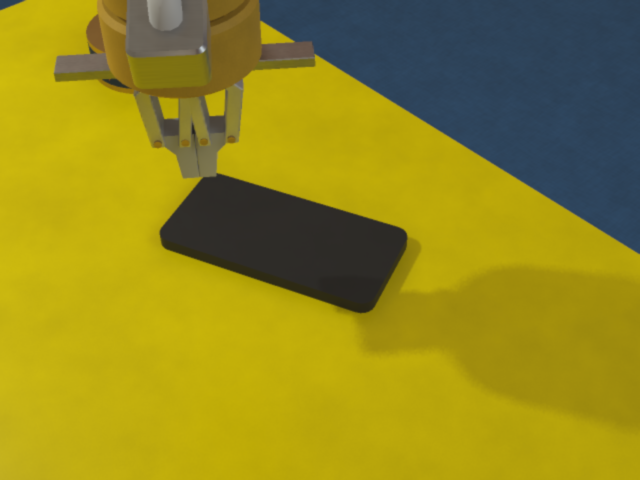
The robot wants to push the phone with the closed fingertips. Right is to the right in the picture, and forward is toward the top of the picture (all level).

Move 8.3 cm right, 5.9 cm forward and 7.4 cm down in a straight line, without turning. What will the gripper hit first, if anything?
Nothing
